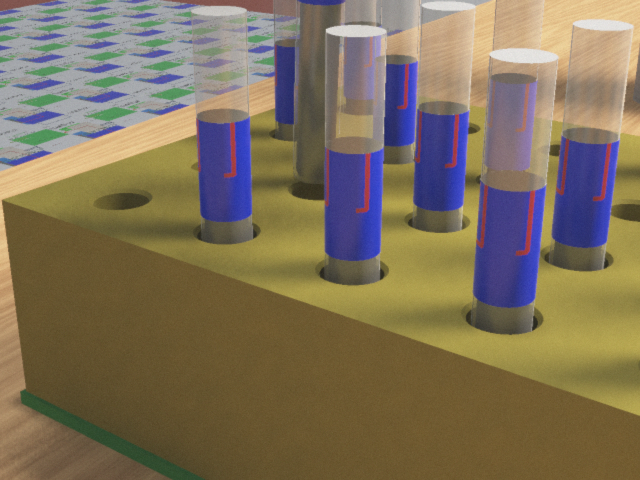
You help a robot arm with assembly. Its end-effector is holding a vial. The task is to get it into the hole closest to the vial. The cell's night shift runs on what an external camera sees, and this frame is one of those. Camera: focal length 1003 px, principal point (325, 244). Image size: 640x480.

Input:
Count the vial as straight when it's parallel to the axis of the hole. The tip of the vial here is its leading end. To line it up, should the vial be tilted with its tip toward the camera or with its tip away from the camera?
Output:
Tilt it 2° with its tip toward the camera.
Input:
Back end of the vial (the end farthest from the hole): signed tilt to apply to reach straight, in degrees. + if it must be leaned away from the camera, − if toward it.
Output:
2°
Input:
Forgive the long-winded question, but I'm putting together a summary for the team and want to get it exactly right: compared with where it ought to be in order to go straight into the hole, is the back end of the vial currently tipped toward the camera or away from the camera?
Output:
Toward
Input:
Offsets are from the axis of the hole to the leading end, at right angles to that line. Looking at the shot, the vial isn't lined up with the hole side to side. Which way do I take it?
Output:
Right
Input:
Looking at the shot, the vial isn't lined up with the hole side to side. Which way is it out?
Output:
Left
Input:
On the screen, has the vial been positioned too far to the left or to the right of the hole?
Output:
It has been positioned too far to the left.
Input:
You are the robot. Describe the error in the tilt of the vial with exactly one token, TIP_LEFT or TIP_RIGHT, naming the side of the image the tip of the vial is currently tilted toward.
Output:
TIP_LEFT
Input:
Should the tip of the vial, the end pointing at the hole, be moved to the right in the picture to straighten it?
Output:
Yes
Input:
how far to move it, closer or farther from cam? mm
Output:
closer, 4.5 mm
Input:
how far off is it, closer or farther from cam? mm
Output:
farther, 4.5 mm
